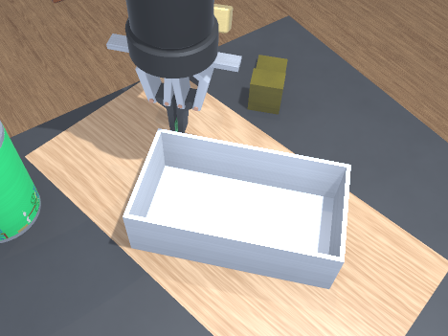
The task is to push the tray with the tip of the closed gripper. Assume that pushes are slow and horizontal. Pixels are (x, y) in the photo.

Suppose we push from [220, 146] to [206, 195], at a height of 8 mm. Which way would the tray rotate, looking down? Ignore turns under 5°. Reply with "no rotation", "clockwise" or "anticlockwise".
anticlockwise
